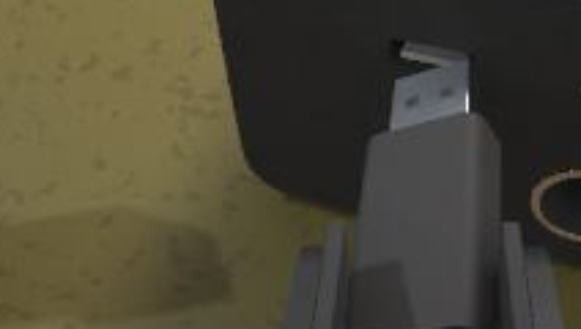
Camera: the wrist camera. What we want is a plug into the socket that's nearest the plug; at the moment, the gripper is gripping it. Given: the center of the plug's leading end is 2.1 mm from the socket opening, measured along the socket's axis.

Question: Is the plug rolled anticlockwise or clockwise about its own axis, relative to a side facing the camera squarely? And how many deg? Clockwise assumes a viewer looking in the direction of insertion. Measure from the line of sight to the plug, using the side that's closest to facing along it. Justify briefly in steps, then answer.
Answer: Across its tip, its midline runs from (401, 88) to (476, 67)
Square to the camera, that would run from (396, 75) to (479, 80)
So it's rolled about 27° anticlockwise
So: 27 deg anticlockwise
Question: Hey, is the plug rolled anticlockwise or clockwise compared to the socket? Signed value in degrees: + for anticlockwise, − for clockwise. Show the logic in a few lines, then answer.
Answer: Across its tip, its midline runs from (401, 88) to (476, 67)
Matched to the socket, that would run from (396, 76) to (479, 80)
So it's rolled about 26° anticlockwise
So: 26
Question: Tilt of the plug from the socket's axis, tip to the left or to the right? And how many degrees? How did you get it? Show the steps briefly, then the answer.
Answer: Tip at (438, 78)
30 mm back along its center line: (426, 254)
If it were straight, that would be at (370, 241)
The difference has a component of 56.3 px to the right
At about 8.32 px/mm, that's 56.3 / 8.32 = 6.8 mm
Its rear end leans asin(6.8 / 30) = 13° that way, so its tip points to the left
So: 13 deg left
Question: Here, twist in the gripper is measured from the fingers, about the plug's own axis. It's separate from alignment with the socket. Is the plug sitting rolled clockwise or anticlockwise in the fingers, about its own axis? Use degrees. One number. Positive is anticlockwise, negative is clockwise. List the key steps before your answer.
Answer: Across its tip, its midline runs from (401, 88) to (476, 67)
Square in the fingers, that would run from (396, 76) to (479, 79)
So it's rolled about 26° anticlockwise
So: 26
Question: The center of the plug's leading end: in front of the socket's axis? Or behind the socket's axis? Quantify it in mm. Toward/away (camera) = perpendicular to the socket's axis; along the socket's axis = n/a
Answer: 1.0 mm behind
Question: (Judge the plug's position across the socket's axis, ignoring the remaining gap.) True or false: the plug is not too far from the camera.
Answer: False
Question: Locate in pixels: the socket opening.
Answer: (431, 59)
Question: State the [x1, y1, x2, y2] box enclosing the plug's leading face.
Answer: [394, 57, 482, 98]
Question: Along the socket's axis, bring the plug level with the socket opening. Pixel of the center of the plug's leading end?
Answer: (441, 69)
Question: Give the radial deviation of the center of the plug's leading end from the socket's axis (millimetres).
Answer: 2.2
